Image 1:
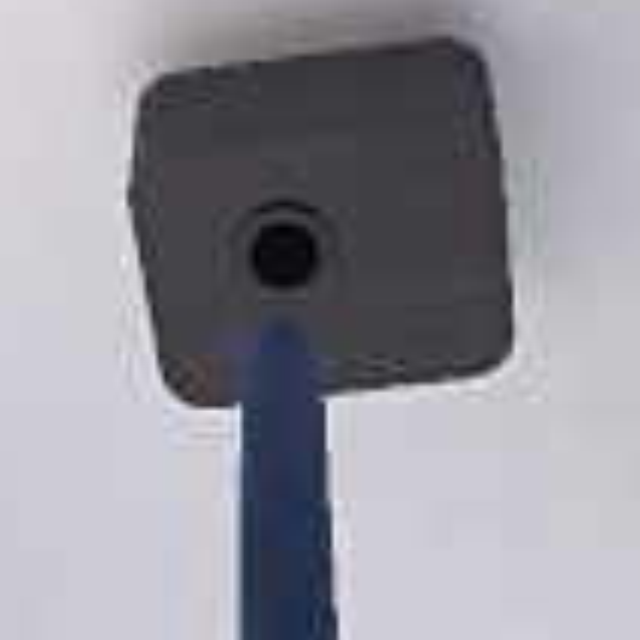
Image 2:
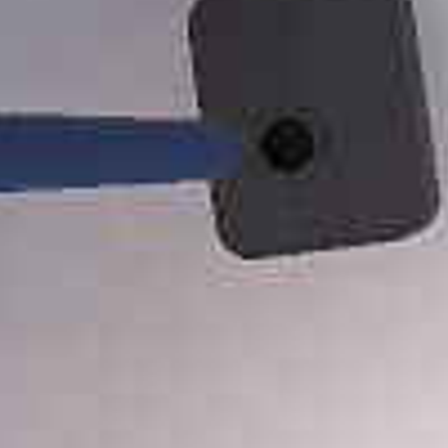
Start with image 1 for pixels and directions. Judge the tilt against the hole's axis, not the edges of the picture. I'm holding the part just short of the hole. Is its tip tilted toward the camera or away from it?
Away from the camera.
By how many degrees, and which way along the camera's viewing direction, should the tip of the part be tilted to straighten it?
7° toward the camera
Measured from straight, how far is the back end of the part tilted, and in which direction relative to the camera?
7°, toward the camera
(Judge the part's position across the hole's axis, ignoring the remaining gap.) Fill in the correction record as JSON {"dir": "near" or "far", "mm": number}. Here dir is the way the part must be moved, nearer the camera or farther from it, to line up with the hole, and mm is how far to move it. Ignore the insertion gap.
{"dir": "far", "mm": 5}
